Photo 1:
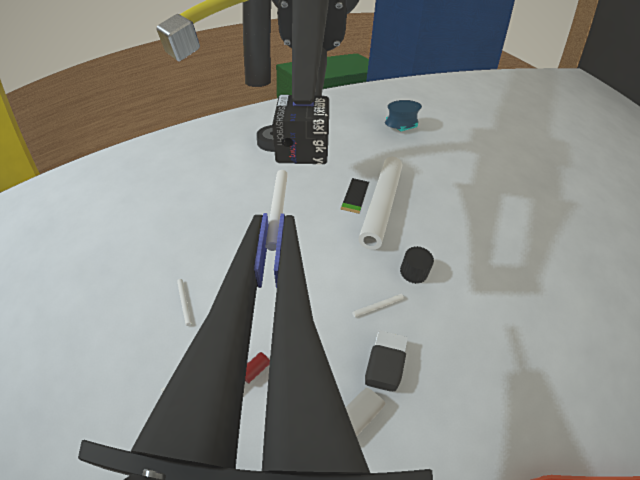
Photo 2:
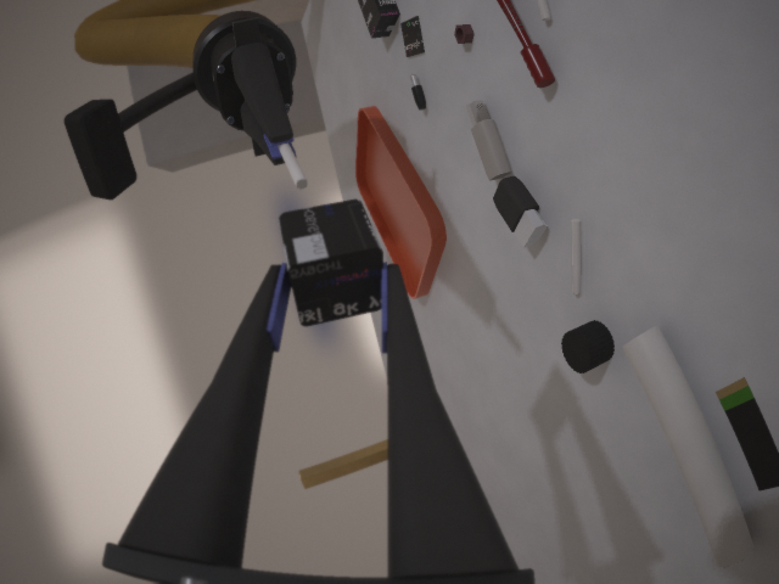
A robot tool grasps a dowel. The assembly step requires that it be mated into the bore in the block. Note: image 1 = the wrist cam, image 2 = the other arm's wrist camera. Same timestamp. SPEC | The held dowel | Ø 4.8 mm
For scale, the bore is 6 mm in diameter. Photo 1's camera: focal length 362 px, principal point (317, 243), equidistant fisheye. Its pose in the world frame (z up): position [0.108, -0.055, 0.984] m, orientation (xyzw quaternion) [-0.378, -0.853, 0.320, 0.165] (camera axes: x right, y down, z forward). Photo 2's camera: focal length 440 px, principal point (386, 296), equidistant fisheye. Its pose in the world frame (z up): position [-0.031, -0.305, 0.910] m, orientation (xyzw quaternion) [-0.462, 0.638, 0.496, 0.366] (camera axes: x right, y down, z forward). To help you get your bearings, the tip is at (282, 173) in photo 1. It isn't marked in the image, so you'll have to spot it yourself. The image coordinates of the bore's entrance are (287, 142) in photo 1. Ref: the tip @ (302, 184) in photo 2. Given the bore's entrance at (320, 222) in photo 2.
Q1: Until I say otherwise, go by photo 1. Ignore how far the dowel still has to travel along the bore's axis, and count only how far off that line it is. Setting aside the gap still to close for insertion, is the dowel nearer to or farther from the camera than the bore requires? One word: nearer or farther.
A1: nearer

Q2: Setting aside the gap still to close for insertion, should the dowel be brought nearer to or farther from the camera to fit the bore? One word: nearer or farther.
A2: farther

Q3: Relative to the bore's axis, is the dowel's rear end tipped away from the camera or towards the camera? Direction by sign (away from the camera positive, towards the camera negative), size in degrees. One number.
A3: -6

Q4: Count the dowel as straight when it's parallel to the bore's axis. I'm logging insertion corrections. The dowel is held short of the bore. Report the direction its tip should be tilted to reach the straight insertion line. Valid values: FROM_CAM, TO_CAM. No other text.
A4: TO_CAM

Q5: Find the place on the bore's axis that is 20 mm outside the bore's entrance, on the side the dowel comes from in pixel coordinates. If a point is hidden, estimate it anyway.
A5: (283, 169)

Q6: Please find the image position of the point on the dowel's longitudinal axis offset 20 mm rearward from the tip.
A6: (277, 203)

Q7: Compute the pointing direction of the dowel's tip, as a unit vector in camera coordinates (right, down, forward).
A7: [0.02, -0.74, 0.67]

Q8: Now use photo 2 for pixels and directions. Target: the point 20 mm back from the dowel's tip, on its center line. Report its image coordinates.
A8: (290, 160)

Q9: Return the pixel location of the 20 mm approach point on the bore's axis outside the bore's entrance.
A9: (310, 190)

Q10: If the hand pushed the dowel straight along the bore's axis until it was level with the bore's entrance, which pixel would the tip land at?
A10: (312, 224)

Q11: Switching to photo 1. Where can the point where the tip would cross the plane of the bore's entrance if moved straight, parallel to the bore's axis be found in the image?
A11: (287, 138)

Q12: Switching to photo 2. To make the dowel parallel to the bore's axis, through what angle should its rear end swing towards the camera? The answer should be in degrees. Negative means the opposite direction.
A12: 0
